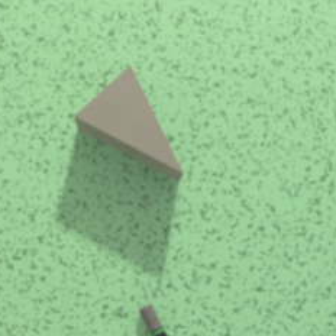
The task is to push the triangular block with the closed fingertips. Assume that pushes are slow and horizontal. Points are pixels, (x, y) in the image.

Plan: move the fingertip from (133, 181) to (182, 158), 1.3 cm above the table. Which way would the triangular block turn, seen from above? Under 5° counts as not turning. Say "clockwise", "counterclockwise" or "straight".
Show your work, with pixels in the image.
In the image, it goes mostly right.
The center of mass is at (128, 124).
The push's line passes below the center of mass.
Pushing right, below the center of mass, turns it counterclockwise.
Answer: counterclockwise
